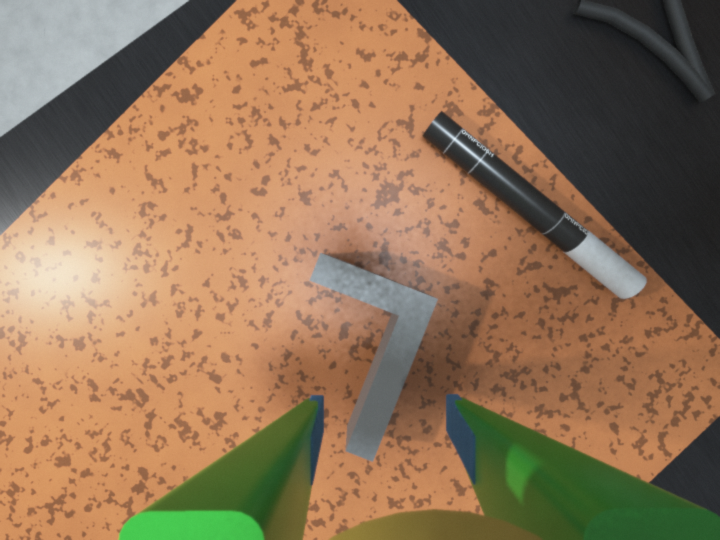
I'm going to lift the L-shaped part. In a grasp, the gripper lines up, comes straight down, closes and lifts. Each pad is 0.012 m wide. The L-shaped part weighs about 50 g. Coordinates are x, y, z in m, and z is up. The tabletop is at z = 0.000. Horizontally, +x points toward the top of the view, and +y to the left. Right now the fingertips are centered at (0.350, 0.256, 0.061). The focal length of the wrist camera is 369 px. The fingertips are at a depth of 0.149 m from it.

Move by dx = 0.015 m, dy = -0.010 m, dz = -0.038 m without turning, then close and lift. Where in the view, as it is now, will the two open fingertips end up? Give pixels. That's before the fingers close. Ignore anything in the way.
(350, 353) and (447, 352)

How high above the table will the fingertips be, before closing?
0.023 m

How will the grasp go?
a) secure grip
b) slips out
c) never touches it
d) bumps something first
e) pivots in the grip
a

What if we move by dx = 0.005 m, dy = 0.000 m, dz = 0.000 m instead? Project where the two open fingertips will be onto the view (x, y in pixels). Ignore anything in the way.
(324, 401) and (445, 401)

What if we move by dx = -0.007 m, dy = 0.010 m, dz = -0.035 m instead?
(310, 398) and (409, 397)
